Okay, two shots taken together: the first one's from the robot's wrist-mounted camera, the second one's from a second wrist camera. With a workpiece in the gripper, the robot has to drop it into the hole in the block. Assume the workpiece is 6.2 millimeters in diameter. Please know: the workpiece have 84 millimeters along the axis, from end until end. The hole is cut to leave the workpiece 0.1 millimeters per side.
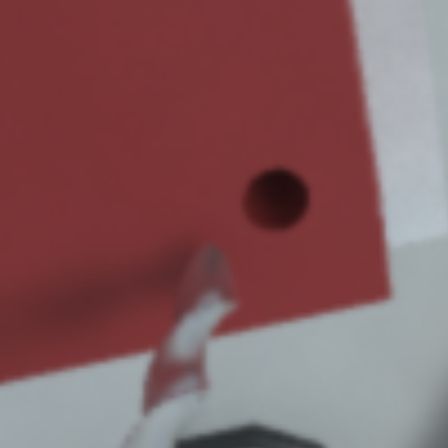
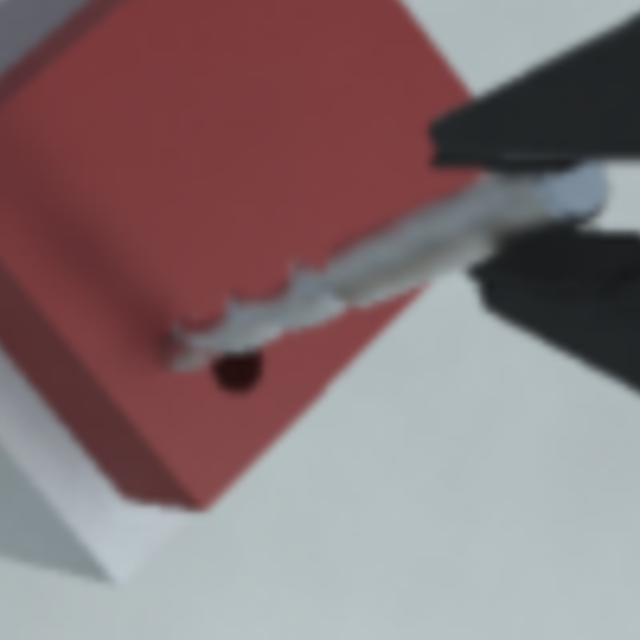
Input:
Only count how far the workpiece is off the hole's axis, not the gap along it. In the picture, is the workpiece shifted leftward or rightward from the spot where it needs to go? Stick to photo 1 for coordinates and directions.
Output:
It's shifted leftward.
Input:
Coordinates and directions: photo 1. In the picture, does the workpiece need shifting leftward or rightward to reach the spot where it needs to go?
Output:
It needs shifting rightward.
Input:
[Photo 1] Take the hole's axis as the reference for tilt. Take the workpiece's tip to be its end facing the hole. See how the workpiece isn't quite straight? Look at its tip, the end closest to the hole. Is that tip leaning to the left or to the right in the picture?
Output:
Right
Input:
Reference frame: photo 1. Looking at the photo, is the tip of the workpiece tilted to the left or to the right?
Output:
To the right.
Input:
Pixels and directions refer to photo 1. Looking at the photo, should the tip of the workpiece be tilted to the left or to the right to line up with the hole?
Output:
To the left.
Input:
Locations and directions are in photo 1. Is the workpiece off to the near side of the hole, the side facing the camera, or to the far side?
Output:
far
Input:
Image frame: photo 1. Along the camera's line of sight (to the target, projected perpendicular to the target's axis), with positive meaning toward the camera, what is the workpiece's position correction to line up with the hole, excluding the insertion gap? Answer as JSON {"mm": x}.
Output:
{"mm": 6.4}
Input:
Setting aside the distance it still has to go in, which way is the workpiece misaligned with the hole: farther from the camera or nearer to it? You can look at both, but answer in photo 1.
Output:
Farther
